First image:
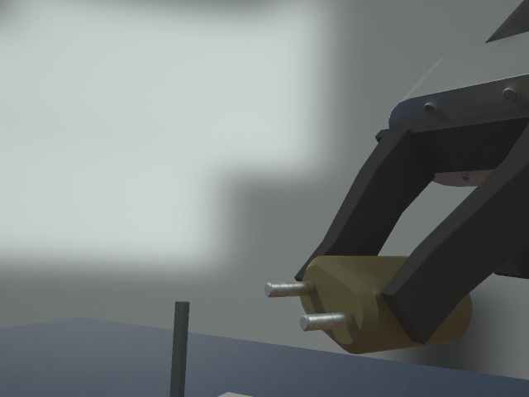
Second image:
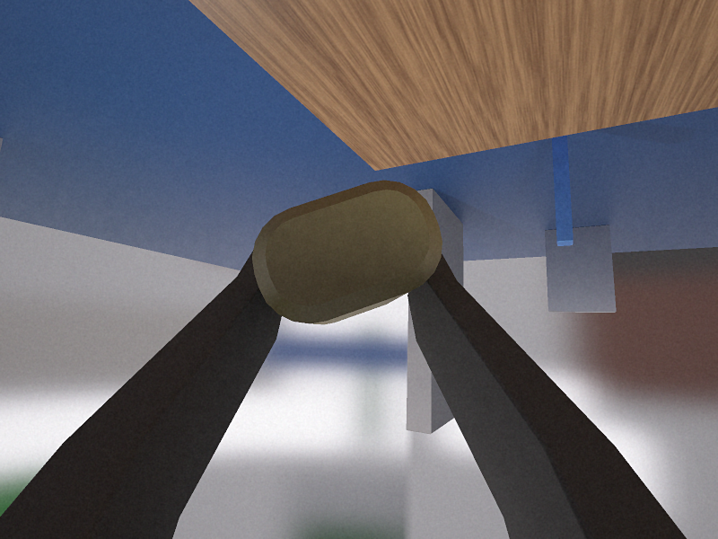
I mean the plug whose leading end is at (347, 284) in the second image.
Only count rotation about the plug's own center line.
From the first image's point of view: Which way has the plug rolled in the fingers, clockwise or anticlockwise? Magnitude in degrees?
20° clockwise
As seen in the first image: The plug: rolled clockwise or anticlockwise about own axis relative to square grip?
clockwise
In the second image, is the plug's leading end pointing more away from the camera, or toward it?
away
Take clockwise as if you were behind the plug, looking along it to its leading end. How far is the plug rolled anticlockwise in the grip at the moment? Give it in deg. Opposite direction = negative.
20
